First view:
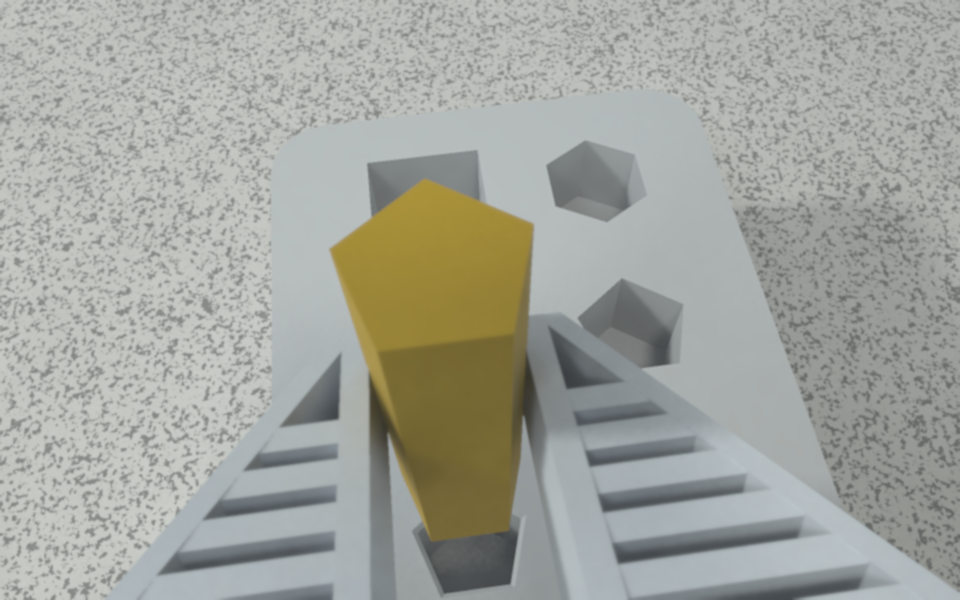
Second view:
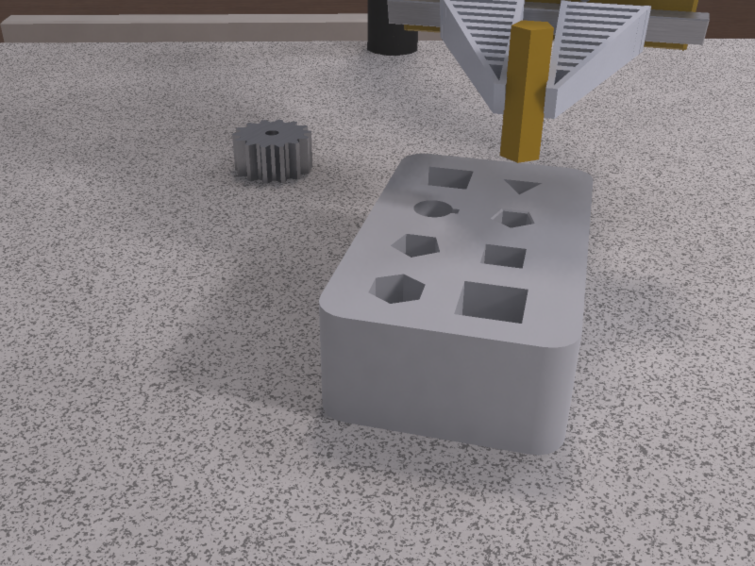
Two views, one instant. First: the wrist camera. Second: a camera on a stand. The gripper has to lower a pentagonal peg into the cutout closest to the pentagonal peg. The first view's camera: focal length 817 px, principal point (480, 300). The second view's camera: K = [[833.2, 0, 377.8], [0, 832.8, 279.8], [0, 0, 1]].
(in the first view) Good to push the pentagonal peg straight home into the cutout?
Yes. It's lined up and straight, so slide it straight in.
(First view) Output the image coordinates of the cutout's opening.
(471, 541)
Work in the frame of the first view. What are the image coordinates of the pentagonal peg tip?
(463, 484)
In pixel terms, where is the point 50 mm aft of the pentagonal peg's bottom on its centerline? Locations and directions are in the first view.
(437, 276)
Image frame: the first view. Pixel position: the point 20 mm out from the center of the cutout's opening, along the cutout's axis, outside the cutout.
(466, 504)
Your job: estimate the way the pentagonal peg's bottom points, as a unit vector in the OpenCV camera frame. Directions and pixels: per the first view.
[0.02, 0.51, 0.86]
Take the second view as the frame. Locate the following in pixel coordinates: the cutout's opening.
(513, 217)
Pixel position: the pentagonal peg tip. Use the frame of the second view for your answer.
(519, 155)
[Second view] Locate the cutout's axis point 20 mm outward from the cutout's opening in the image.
(517, 173)
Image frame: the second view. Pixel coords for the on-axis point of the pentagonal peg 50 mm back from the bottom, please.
(532, 29)
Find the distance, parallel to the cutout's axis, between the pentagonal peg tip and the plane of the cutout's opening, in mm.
28.1 mm
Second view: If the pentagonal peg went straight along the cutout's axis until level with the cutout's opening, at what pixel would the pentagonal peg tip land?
(513, 218)
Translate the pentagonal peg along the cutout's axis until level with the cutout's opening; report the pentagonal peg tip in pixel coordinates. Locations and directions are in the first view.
(470, 540)
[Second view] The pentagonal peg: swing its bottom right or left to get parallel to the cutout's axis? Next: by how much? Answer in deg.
0.0°
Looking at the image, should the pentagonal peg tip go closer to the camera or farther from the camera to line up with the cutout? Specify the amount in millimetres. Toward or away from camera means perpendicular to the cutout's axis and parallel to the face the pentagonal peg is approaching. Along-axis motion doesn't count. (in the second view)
farther, 0.1 mm
